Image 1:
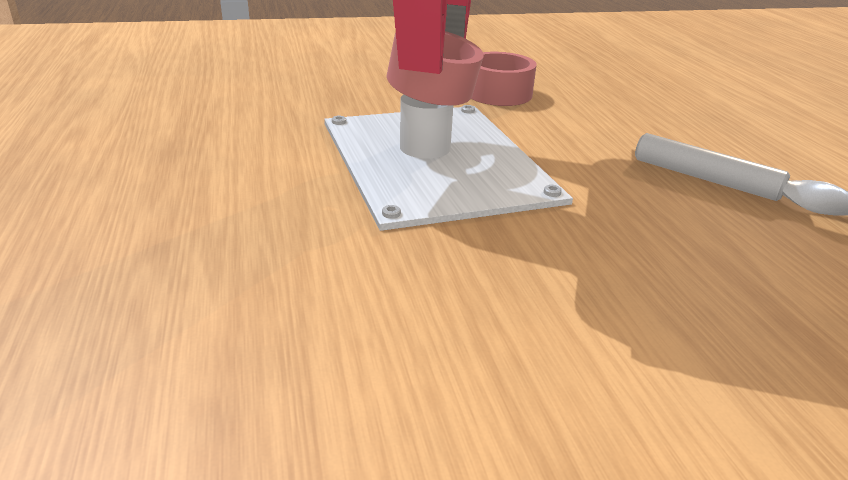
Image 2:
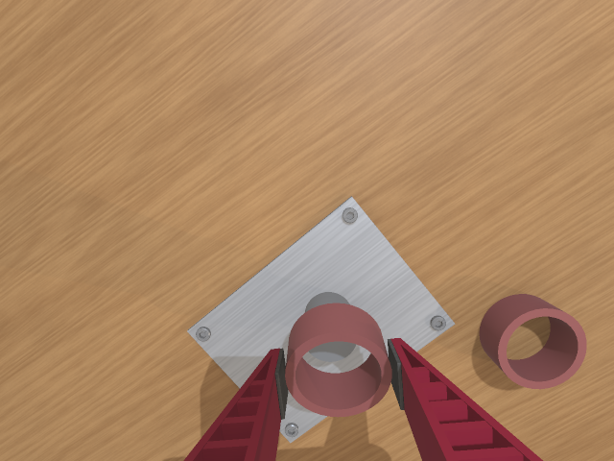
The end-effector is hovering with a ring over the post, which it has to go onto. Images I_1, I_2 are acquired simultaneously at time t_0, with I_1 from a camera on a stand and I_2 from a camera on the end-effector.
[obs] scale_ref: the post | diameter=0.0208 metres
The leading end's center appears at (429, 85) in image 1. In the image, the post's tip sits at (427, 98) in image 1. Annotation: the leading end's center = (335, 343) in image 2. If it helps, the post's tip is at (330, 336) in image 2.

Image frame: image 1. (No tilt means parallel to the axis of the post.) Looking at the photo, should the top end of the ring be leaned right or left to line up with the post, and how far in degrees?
Left, 10°
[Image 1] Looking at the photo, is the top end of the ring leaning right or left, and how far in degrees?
Right, 10°
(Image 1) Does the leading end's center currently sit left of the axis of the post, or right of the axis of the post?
right
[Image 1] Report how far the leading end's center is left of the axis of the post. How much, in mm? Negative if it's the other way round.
-1
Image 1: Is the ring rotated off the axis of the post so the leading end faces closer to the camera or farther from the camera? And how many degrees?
4° farther
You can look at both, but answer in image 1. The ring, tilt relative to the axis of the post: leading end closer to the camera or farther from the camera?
farther
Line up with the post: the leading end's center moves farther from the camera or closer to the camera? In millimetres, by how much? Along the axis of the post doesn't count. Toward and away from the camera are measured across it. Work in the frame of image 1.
2 mm closer
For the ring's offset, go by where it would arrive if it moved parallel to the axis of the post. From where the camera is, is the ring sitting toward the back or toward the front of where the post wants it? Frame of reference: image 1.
back
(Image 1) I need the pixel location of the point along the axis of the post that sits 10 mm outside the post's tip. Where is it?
(428, 73)
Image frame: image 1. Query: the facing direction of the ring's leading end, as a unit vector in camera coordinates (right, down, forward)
[-0.22, 0.79, 0.57]
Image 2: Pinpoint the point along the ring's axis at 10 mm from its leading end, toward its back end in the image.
(337, 362)
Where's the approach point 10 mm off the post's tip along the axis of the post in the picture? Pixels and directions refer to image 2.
(331, 349)
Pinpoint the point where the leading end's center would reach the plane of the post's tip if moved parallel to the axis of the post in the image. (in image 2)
(334, 336)
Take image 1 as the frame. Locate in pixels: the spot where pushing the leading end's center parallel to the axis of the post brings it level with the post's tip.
(429, 97)
